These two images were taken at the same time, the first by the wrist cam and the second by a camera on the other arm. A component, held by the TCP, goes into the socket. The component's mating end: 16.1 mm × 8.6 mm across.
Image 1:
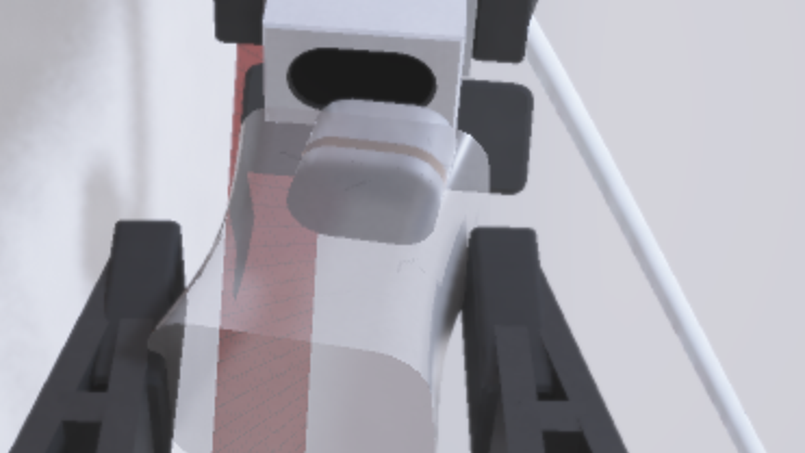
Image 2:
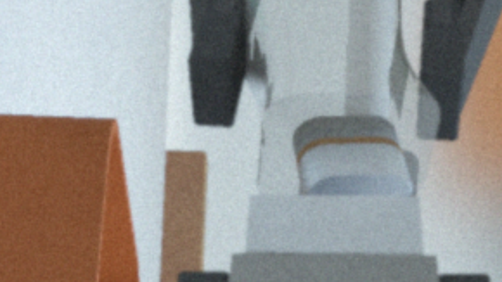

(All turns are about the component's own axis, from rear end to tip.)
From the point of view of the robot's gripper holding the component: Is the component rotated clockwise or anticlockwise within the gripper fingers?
anticlockwise
